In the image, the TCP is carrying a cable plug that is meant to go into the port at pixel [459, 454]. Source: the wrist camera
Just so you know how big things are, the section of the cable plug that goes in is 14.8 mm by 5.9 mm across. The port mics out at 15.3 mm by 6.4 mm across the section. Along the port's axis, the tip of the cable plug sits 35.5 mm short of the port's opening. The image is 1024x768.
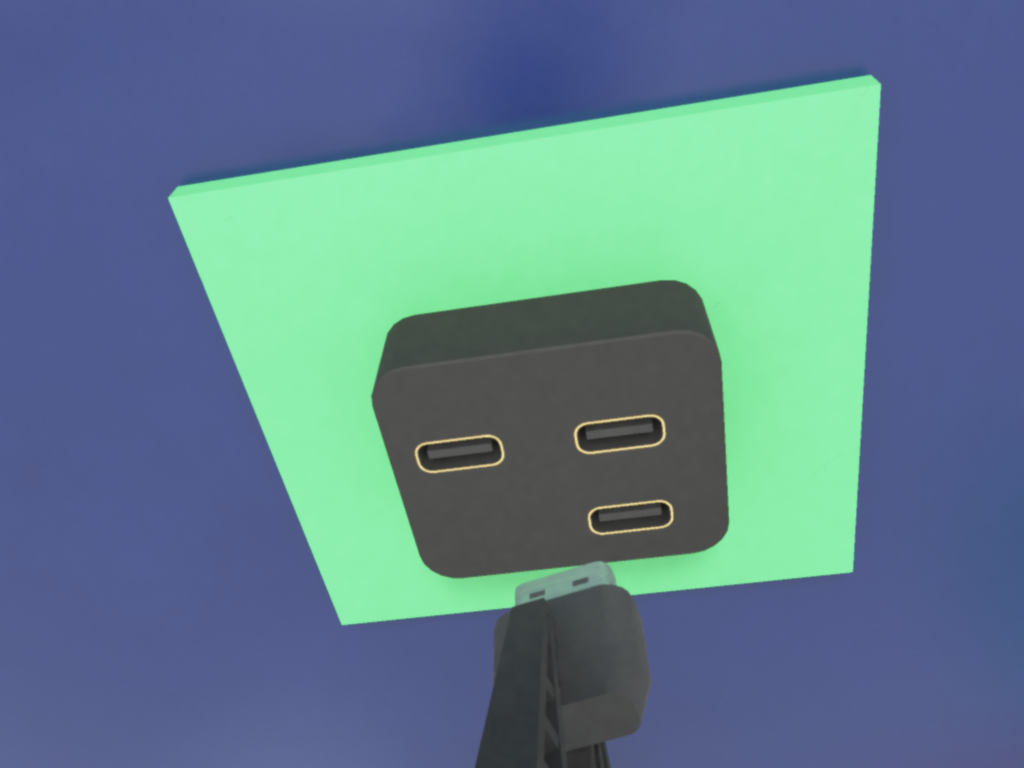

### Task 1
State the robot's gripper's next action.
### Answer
Roll the cable plug 13° clockwise, as seen from its back end. Move the cable plug 17.8 mm left and 4.8 mm to the far side. Then push it straight in.

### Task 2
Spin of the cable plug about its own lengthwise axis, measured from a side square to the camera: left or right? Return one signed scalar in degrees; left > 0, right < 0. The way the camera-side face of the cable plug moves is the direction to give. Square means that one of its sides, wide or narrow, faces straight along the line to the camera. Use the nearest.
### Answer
18
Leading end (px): [565, 585]
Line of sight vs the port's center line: 39°
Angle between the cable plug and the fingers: 0°
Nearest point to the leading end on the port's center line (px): [444, 603]
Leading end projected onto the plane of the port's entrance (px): [558, 436]
